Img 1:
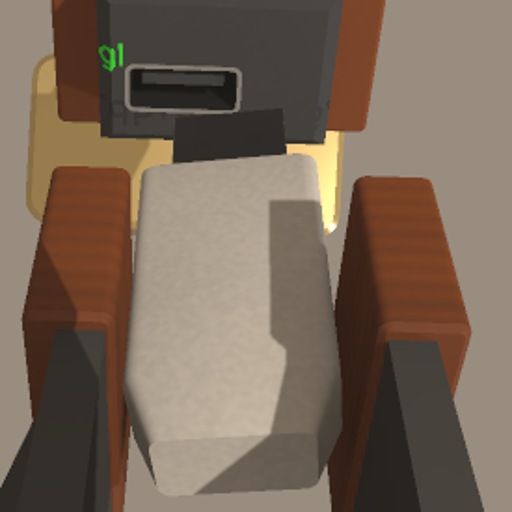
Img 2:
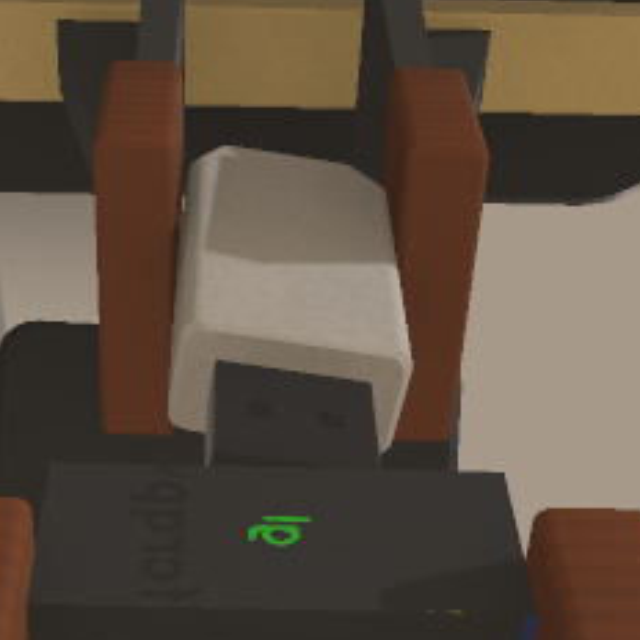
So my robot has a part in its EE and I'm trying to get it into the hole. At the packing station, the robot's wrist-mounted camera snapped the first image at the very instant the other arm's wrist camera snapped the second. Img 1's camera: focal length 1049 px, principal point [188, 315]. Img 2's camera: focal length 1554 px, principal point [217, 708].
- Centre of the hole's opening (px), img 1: [183, 89]
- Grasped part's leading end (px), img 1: [230, 129]
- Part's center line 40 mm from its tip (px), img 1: [234, 398]
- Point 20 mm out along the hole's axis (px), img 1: [178, 186]
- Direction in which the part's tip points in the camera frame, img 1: [0.02, -0.69, 0.72]
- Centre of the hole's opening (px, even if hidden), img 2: [212, 555]
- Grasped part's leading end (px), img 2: [292, 486]
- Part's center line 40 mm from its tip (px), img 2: [281, 225]
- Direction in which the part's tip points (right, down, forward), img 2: [-0.01, 0.69, -0.73]
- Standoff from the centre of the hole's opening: 0.93 cm
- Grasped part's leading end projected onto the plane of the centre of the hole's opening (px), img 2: [296, 564]
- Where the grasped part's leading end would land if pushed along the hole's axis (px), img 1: [229, 87]

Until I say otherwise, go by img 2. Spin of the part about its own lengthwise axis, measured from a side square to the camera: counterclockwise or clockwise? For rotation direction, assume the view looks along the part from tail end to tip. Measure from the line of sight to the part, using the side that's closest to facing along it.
Counterclockwise

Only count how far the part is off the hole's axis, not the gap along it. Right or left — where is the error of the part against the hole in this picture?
Right

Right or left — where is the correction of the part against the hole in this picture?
Left

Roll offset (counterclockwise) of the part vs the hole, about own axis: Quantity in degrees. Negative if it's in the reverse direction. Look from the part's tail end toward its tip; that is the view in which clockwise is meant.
+8

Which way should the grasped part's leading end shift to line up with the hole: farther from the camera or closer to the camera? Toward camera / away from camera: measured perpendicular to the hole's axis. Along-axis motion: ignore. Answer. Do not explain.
Closer

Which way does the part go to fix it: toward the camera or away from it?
Toward the camera, 0.8 mm.

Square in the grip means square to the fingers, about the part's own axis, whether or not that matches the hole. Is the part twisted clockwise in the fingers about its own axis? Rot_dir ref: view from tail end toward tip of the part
No

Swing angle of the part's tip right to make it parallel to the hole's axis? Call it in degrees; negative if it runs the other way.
0

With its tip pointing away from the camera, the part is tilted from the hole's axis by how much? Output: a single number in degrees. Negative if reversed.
+2

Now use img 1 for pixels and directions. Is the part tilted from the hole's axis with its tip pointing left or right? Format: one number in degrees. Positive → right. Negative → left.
0
